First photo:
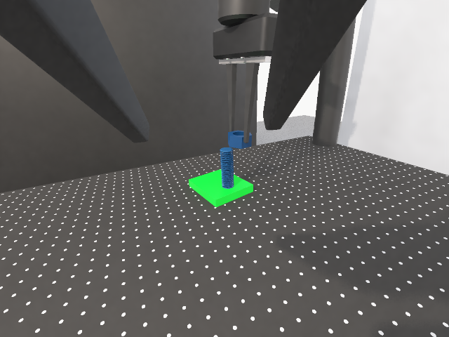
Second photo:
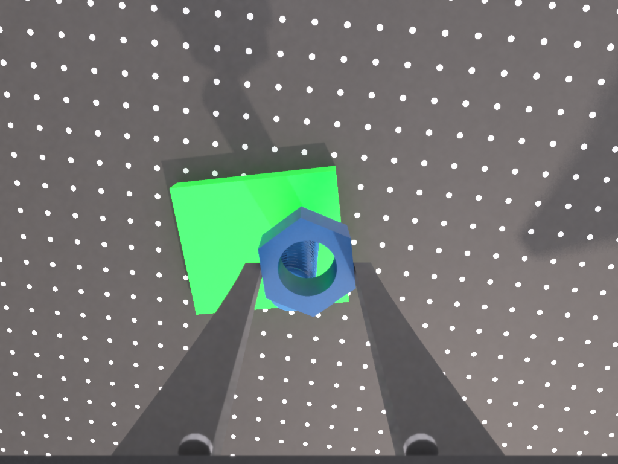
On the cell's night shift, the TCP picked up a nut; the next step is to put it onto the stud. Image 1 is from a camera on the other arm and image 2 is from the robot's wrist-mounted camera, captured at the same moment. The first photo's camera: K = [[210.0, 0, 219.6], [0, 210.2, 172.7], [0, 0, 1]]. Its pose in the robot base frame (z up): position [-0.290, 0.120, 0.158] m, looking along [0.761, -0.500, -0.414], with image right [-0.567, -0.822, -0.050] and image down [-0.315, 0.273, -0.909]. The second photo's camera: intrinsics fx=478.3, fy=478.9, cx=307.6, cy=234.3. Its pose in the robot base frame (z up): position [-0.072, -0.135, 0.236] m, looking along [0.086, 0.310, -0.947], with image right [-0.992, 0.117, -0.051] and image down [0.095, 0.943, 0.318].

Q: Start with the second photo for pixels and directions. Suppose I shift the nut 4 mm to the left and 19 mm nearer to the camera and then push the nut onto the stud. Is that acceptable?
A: No. That move goes the wrong way. Swing the nut's tail end 3° to the left and 2° further from the camera, pivoting on its leading end. Shift the nut 4 mm to the left and 19 mm further from the camera. Then guide it straight on.
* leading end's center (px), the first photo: (239, 144)
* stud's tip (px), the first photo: (226, 149)
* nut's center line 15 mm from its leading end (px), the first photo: (239, 134)
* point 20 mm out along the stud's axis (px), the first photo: (225, 135)
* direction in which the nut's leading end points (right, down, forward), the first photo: [0.00, 0.90, 0.44]
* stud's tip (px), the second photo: (290, 290)
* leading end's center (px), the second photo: (307, 252)
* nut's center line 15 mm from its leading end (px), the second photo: (307, 266)
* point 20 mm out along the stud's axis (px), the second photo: (285, 314)
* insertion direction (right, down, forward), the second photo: [0.05, -0.32, 0.95]
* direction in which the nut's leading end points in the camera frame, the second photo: [0.00, -0.29, 0.96]
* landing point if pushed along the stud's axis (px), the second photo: (308, 248)
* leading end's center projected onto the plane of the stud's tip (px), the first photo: (239, 148)
